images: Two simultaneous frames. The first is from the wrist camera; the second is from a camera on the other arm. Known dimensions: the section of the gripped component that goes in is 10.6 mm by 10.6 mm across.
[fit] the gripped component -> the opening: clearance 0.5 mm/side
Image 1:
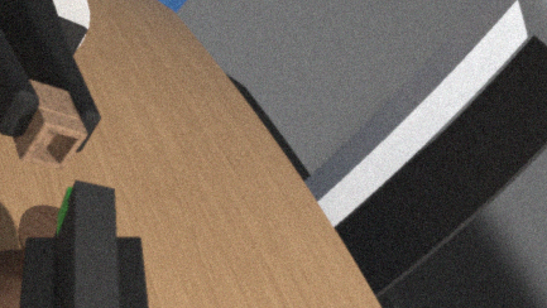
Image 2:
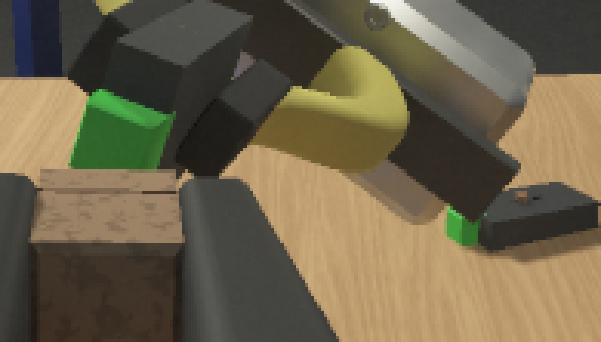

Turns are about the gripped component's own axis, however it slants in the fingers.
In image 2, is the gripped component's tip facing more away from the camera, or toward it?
toward
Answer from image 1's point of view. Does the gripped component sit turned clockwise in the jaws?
yes
